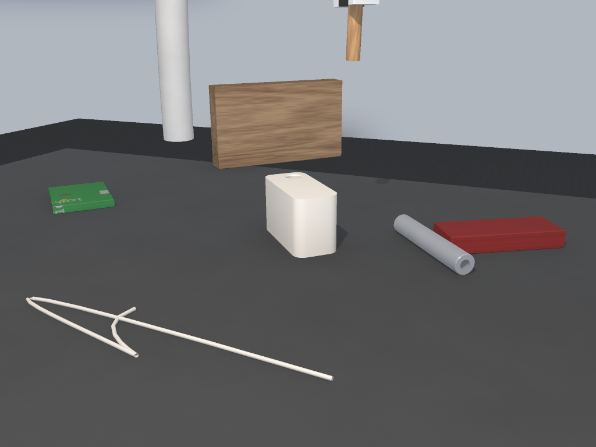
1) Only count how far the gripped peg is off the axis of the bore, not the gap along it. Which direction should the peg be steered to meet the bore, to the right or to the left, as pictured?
It should be steered to the left.
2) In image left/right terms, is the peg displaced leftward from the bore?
No
